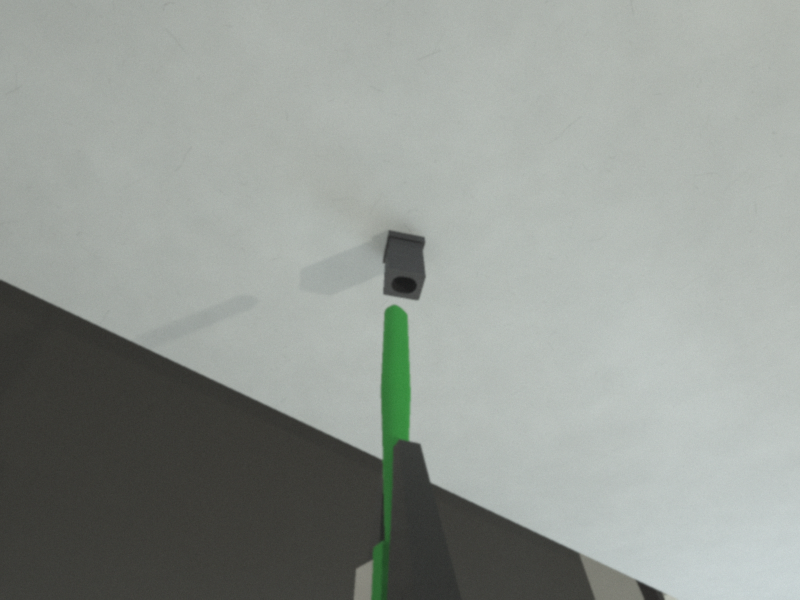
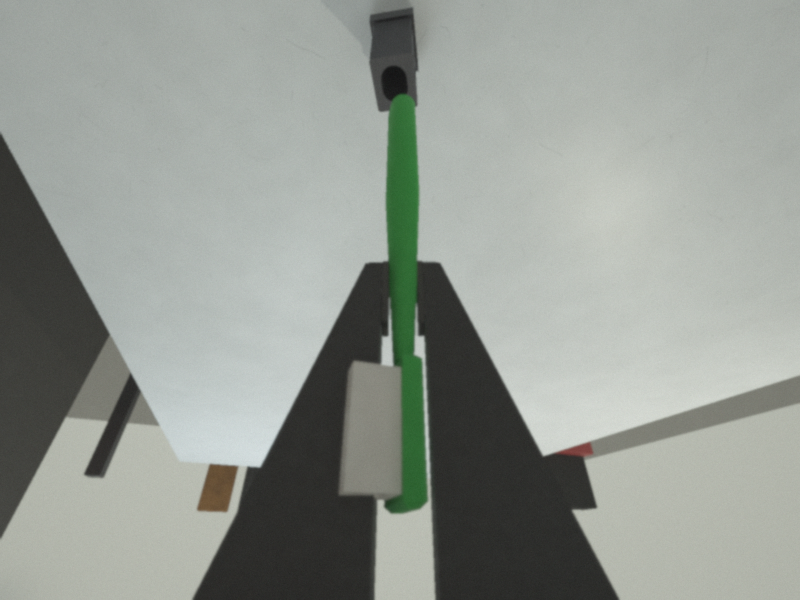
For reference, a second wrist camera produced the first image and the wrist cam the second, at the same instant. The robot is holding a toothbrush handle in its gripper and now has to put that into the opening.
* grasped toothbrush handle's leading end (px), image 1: [396, 309]
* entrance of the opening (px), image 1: [404, 285]
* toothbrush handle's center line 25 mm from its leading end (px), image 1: [396, 344]
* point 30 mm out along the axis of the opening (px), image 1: [404, 318]
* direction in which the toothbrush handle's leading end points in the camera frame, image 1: [-0.01, -0.58, 0.81]
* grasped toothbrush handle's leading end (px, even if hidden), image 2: [401, 106]
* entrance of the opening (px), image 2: [394, 84]
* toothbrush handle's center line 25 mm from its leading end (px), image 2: [401, 145]
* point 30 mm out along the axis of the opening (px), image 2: [393, 122]
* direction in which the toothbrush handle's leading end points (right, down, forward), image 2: [0.00, -0.82, 0.57]
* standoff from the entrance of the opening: 29.1 mm
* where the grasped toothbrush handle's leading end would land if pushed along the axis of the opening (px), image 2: [401, 70]
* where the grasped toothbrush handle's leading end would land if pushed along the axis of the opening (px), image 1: [396, 278]

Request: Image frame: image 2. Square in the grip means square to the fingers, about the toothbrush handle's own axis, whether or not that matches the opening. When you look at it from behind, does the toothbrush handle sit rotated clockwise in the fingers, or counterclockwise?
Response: clockwise

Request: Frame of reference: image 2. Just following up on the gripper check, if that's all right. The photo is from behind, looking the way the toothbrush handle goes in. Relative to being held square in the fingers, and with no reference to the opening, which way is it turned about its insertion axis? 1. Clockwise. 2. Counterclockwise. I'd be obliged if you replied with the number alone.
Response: 1

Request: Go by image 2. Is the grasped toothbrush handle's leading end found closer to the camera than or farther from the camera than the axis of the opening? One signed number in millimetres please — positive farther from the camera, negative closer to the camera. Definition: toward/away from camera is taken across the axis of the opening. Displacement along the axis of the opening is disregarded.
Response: -5.6

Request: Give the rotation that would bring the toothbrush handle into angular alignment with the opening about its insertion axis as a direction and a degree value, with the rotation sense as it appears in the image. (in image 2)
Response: anticlockwise 26 deg

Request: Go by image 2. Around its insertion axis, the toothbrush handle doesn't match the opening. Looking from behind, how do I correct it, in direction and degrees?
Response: Counter-clockwise by 26°

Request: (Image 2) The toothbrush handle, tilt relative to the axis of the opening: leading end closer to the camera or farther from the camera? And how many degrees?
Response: 0°
